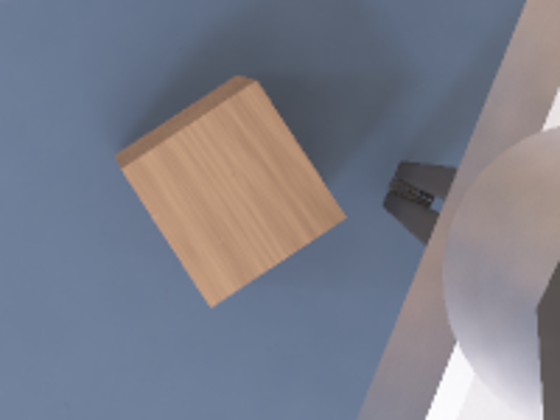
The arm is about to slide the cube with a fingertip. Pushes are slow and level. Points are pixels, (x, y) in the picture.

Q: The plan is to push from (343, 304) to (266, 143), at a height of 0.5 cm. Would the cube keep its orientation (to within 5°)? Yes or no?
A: No
